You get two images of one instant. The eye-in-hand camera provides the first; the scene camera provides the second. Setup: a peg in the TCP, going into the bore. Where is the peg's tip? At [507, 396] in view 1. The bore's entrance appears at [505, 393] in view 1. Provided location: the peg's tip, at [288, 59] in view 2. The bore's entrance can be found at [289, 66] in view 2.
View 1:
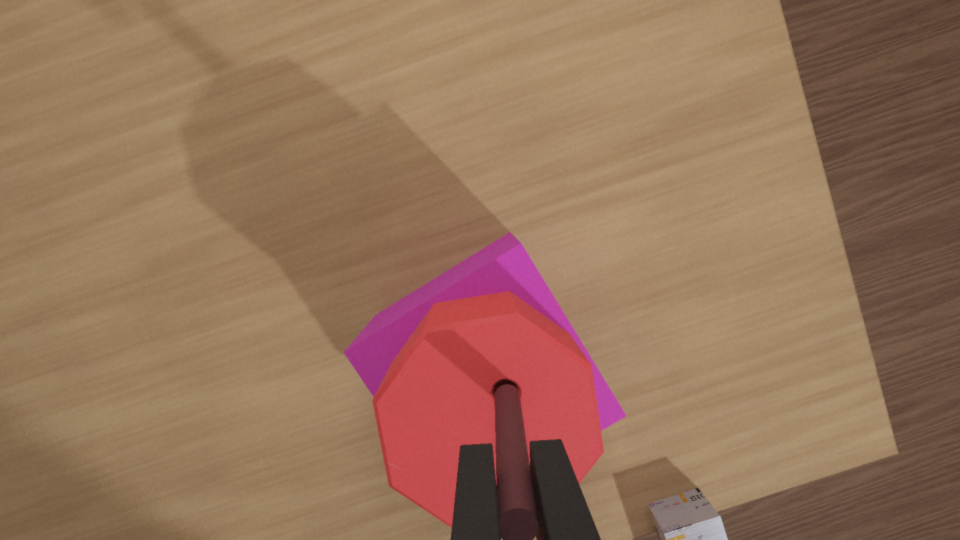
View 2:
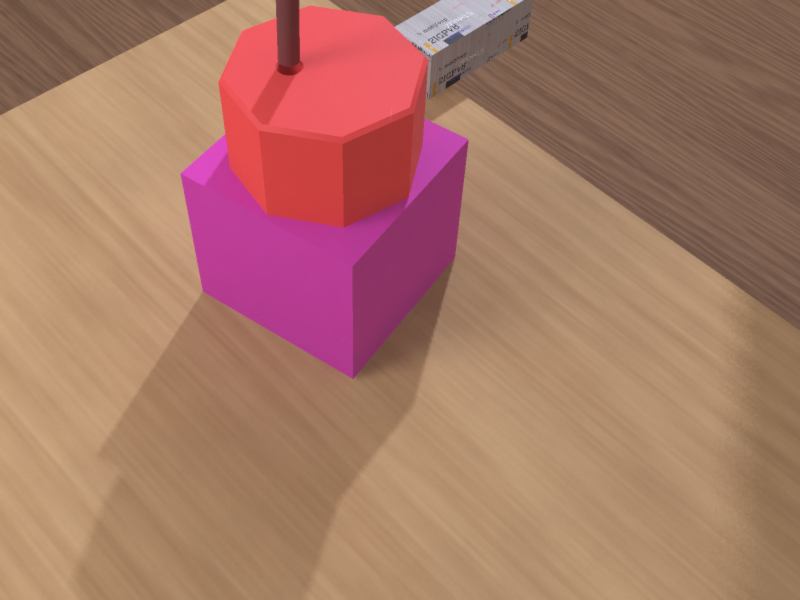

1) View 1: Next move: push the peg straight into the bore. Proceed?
Yes. It's lined up and straight, so guide it straight in.
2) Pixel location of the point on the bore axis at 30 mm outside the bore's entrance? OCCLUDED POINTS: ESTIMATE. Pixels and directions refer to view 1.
[511, 428]
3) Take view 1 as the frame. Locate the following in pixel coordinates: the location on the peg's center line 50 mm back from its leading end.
[513, 469]
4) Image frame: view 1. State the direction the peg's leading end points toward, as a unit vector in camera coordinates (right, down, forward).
[0.01, -0.15, 0.99]
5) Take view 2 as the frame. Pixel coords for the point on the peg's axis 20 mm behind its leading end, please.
[287, 16]
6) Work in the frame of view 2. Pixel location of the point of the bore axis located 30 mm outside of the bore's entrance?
[285, 1]
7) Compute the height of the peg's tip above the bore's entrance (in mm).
3.2 mm
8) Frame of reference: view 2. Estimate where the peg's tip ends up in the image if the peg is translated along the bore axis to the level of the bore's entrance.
[289, 66]
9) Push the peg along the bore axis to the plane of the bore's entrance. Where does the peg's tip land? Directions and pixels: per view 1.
[506, 393]
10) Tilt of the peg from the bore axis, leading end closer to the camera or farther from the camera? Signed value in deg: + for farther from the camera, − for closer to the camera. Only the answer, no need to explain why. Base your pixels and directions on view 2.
1
